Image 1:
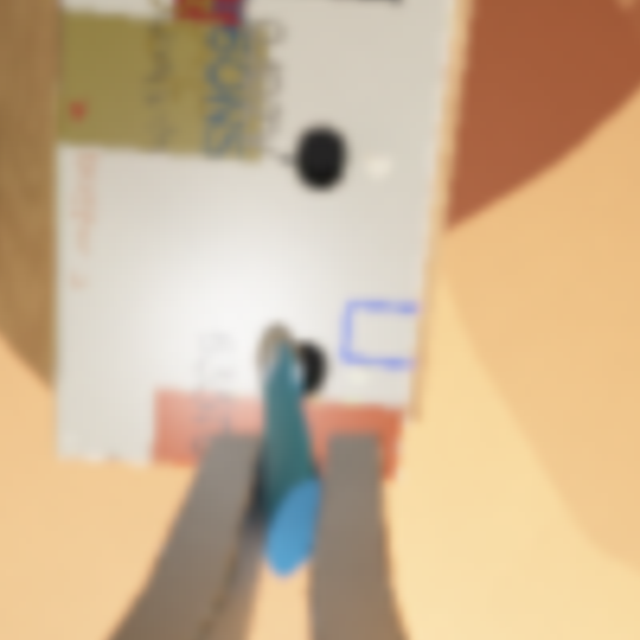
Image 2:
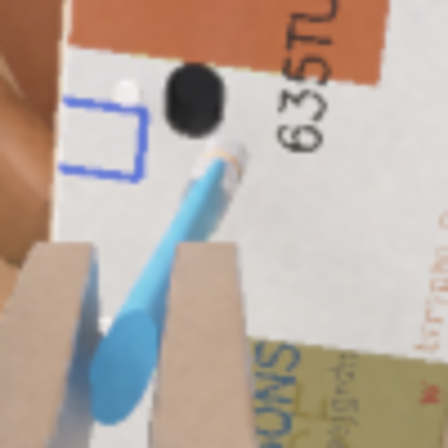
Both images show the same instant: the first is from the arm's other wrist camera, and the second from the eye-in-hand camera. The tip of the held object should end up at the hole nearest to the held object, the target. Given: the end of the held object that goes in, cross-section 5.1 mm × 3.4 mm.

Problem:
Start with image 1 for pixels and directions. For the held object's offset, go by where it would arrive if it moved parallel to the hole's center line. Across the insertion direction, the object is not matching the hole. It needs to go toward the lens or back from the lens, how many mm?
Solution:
Back from the lens, 3.7 mm.
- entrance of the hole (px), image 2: (194, 100)
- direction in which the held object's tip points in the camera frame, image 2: [0.15, -0.43, 0.89]
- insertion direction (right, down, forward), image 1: [-0.06, -0.47, 0.88]
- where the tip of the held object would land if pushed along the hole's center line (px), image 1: (275, 331)
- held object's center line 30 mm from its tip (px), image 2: (127, 358)
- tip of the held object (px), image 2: (223, 163)
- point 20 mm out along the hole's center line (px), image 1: (295, 476)
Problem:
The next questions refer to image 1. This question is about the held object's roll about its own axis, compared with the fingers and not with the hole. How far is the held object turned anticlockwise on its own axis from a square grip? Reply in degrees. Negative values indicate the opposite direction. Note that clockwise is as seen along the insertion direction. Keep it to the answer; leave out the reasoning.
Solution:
-19.6
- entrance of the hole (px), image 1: (303, 369)
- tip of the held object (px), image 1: (274, 344)
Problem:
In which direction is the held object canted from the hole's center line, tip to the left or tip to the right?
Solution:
left
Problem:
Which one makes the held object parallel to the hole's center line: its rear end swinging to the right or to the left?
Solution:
left
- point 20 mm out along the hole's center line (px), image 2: (160, 221)
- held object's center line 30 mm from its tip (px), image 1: (295, 520)
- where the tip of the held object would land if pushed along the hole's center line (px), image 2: (227, 148)
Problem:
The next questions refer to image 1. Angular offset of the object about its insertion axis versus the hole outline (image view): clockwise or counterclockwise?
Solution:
clockwise
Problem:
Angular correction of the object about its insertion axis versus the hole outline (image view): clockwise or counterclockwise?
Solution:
counterclockwise
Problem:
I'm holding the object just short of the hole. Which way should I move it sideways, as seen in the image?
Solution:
Right.
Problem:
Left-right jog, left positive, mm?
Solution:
-2.9 mm
